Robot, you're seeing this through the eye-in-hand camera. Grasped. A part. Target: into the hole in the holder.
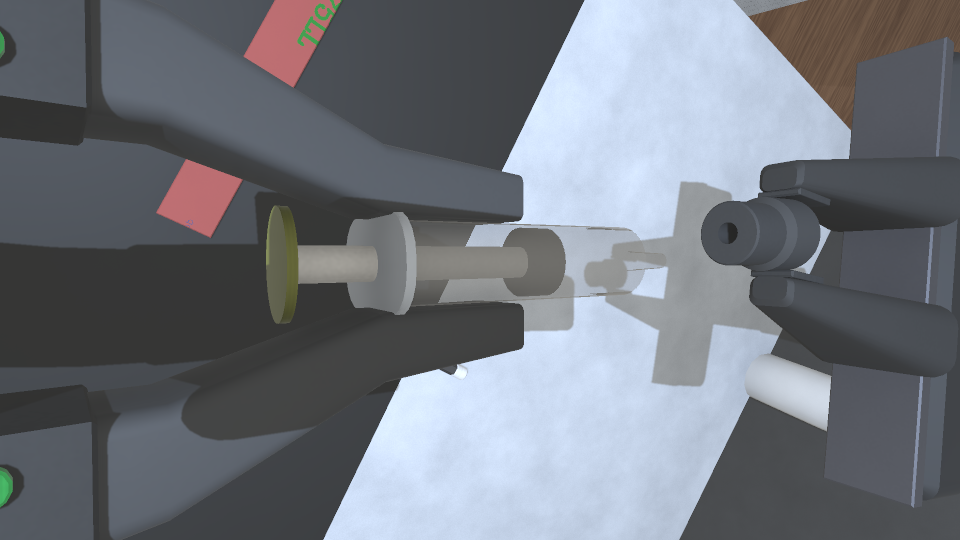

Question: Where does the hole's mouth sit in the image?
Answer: (727, 233)
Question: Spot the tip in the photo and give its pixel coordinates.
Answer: (660, 260)
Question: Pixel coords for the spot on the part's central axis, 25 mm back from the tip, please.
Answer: (576, 261)
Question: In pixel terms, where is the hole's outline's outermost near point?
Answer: (737, 233)
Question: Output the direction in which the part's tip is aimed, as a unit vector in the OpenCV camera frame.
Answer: [0.86, -0.02, 0.51]
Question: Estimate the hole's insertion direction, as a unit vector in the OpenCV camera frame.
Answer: [0.86, -0.02, 0.51]
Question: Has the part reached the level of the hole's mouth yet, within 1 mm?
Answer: no
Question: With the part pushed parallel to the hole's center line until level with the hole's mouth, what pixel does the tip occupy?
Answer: (700, 260)
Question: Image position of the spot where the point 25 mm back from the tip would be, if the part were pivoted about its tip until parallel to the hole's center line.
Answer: (576, 261)
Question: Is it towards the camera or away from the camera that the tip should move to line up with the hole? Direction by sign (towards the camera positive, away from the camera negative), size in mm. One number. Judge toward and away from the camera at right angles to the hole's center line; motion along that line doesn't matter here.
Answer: +7.1
